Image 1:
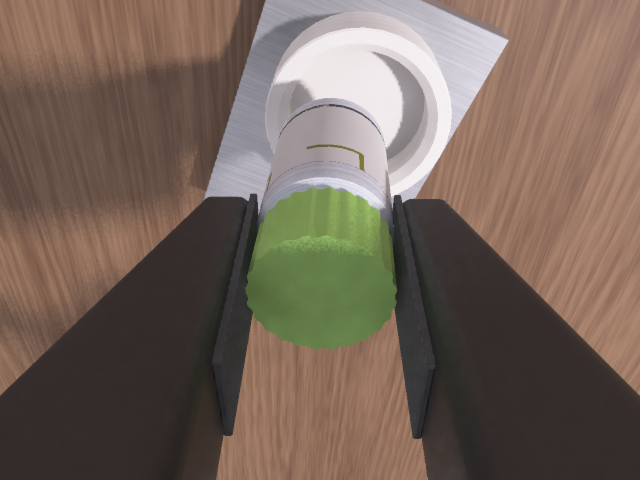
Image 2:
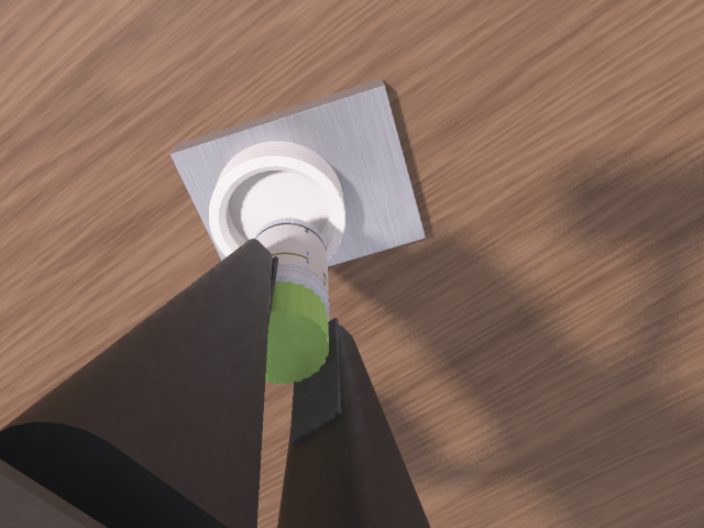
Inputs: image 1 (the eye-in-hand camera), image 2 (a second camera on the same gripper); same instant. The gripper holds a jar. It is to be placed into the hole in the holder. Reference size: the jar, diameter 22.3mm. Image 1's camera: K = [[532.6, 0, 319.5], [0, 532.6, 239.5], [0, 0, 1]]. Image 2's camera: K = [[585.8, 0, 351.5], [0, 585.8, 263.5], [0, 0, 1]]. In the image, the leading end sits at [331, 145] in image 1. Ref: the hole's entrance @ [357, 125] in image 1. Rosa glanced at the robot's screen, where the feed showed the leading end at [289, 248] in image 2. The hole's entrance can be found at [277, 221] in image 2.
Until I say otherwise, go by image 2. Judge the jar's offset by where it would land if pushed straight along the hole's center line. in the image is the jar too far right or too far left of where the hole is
too far right
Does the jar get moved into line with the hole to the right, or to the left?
left
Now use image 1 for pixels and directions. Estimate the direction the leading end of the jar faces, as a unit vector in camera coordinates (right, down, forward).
[0.05, -0.59, 0.81]
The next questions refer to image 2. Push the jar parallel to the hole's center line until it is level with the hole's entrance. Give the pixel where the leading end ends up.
[290, 233]
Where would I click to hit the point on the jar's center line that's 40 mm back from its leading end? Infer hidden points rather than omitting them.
[283, 328]
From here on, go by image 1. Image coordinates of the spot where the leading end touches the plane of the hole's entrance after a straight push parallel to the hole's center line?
[332, 125]
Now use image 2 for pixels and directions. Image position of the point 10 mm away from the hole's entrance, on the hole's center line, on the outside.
[276, 236]
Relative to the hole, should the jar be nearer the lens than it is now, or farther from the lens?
Nearer
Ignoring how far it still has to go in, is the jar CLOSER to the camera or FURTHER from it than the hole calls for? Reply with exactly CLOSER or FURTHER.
FURTHER
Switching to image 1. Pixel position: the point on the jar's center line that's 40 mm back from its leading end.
[323, 263]
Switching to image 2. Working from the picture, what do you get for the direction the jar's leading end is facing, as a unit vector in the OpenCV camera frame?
[-0.06, -0.50, 0.86]
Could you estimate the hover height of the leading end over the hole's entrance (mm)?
10 mm
